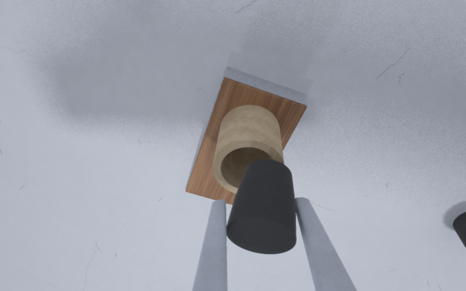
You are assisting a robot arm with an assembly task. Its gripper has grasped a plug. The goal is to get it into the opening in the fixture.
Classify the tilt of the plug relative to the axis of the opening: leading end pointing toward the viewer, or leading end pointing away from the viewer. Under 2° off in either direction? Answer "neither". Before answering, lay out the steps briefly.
Leading end at (268, 175)
20 mm back along its center line: (262, 217)
If it were straight, that would be at (270, 212)
The difference has a component of 5.7 px away from the viewer
At about 1.91 px/mm, that's 5.7 / 1.91 = 3.0 mm
Its tail end leans asin(3.0 / 20) = 9° that way, so its leading end points toward the viewer
Answer: toward

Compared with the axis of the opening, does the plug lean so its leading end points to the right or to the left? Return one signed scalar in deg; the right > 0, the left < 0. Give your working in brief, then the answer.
Leading end at (268, 175)
20 mm back along its center line: (262, 217)
If it were straight, that would be at (270, 212)
The difference has a component of 7.5 px to the left
At about 2.82 px/mm, that's 7.5 / 2.82 = 2.7 mm
Its tail end leans asin(2.7 / 20) = 8° that way, so its leading end points to the right
Answer: 8

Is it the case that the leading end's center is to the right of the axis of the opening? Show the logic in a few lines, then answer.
Leading end at (268, 175), opening at (248, 169)
Gap along the axis ≈ 4.7 mm
Pushed straight in, it lands at (268, 168)
Its miss has a component of 19.7 px to the right
Scale that way ≈ 2.36 px/mm
Offset = 19.7 / 2.36 = 8.3 mm
Answer: yes

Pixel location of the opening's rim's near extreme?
(247, 147)

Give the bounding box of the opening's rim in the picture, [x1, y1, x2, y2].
[220, 147, 276, 190]

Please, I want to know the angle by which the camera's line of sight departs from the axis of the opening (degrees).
40°

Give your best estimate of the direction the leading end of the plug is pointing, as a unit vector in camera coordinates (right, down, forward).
[0.18, -0.68, 0.71]

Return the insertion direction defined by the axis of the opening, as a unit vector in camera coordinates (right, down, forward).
[0.06, -0.56, 0.82]
